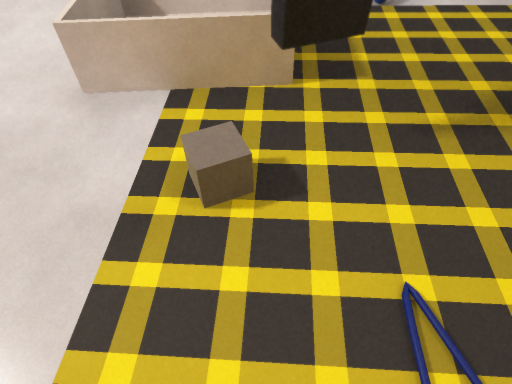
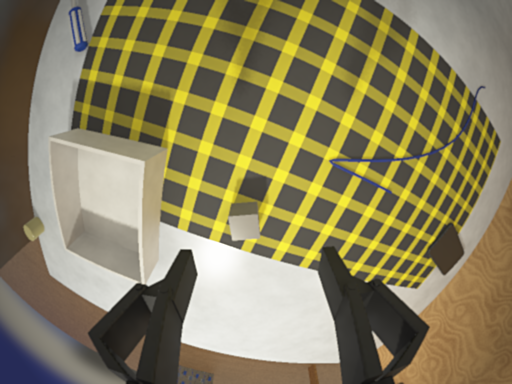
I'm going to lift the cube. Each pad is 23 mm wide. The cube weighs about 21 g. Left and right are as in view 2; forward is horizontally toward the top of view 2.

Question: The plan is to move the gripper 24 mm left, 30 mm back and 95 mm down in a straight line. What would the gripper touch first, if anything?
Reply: Nothing
